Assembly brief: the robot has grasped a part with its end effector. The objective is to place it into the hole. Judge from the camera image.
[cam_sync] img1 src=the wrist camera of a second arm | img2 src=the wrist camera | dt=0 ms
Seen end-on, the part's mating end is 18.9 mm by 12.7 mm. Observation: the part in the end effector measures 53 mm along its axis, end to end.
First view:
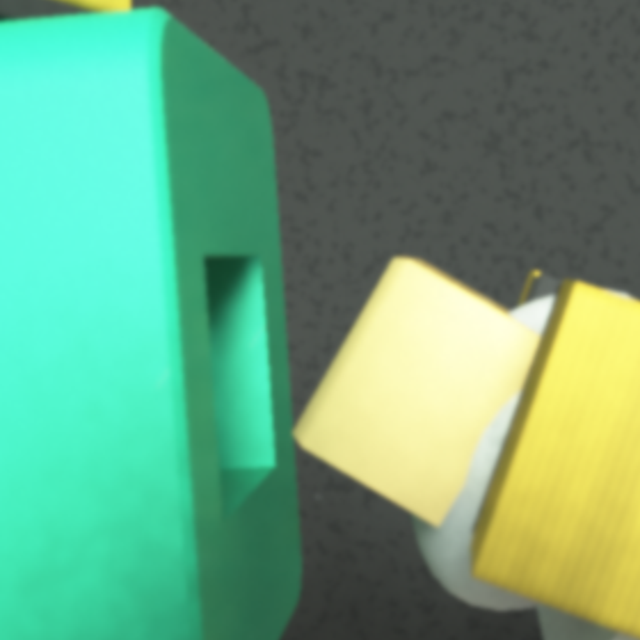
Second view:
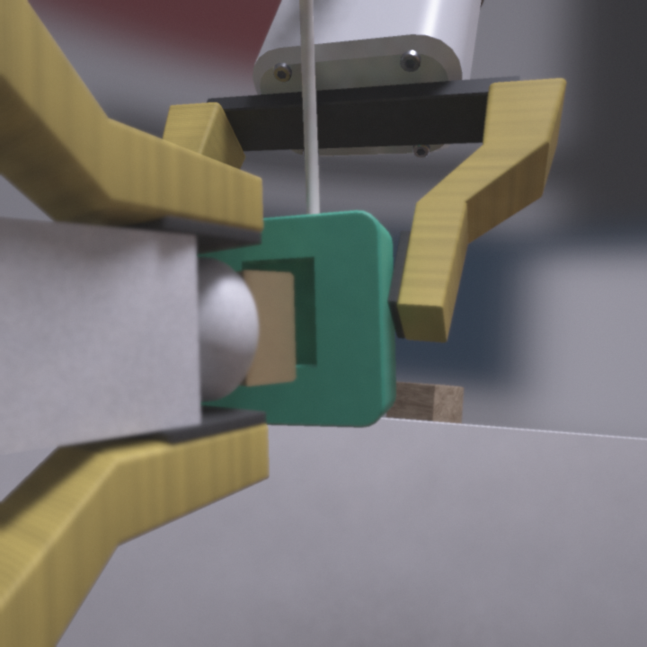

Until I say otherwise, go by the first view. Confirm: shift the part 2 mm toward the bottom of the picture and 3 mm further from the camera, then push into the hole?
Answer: No. That move goes the wrong way. Tilt the part's back end 34° toward the top of the picture and 3° nearer to the camera, pivoting on its tip. Shift the part 2 mm toward the bottom of the picture and 3 mm nearer to the camera. Then push it straight in.
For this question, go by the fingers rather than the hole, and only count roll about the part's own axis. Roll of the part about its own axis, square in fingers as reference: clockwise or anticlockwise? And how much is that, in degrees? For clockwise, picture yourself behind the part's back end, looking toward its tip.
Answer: 0°
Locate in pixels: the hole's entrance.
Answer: x=243, y=374
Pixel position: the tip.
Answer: x=354, y=337
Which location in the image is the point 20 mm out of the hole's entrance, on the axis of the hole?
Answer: x=557, y=355
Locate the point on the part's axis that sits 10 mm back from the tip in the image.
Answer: x=486, y=414
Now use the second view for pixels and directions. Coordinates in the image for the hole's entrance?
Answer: x=278, y=313
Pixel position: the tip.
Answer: x=274, y=327
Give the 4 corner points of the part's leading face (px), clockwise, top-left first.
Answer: x=255, y=281, x=293, y=275, x=295, y=377, x=257, y=374
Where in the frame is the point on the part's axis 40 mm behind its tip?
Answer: x=32, y=334
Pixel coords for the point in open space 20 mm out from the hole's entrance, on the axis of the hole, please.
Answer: x=235, y=311
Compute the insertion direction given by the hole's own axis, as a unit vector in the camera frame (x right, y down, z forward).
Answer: [0.27, 0.00, 0.96]
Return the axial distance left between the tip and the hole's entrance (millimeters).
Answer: 7 mm
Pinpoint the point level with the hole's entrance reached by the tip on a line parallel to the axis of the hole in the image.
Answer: x=287, y=327
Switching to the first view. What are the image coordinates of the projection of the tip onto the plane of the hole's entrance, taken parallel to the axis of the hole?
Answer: x=248, y=343
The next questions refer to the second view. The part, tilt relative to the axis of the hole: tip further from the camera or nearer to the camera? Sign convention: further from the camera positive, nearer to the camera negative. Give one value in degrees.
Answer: -34
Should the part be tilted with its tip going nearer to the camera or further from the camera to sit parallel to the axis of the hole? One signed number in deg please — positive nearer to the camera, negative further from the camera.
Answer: -34
